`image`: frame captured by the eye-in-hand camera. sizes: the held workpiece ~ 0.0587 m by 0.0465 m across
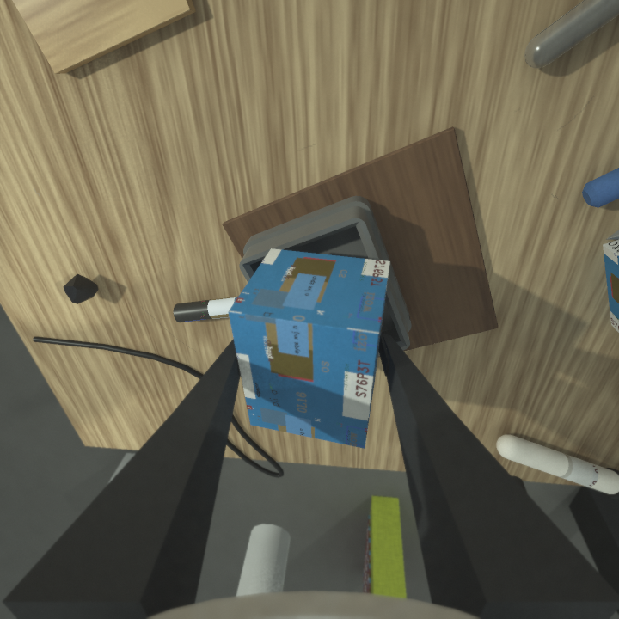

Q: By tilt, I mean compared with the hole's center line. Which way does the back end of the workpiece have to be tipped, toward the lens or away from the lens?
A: Toward the lens
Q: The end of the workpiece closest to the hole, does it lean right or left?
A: It leans right.
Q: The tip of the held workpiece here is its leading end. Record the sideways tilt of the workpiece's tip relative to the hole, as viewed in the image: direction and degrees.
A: Right, 6.9°
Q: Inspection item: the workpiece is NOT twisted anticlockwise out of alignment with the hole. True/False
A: True
